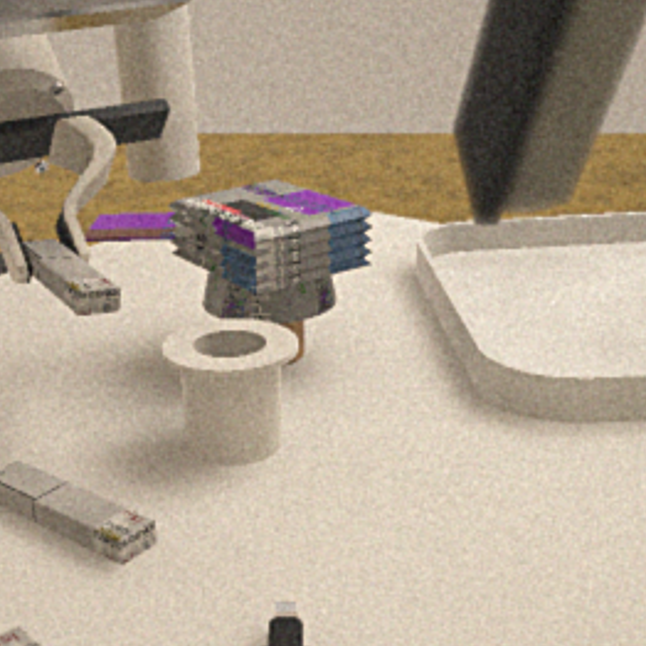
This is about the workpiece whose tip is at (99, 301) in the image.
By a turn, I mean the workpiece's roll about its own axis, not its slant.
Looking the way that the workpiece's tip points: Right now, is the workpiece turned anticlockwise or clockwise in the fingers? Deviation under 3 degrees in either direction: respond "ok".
Anticlockwise
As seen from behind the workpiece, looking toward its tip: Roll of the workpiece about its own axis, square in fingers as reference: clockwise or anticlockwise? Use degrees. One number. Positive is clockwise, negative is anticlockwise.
-6.4
